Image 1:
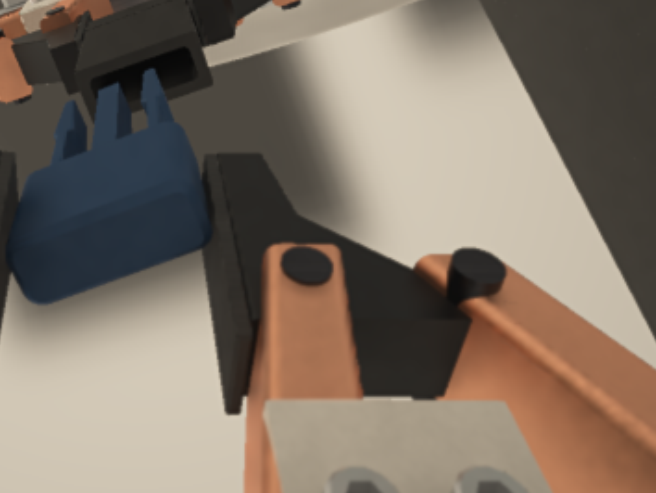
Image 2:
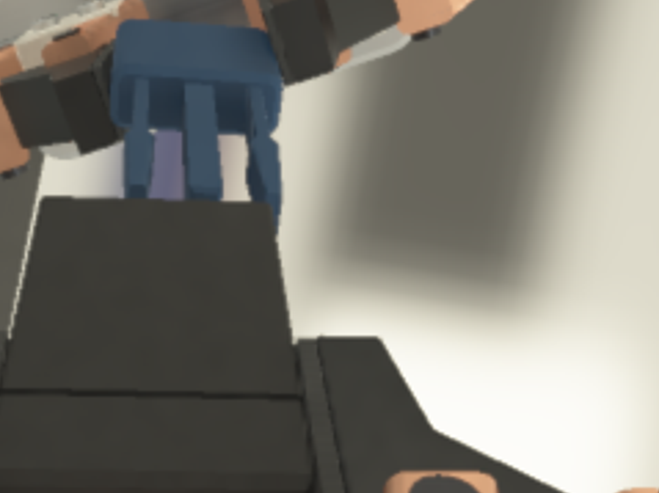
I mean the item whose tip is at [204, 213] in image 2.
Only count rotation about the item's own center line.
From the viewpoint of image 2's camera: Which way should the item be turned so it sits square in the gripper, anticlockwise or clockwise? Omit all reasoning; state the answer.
anticlockwise
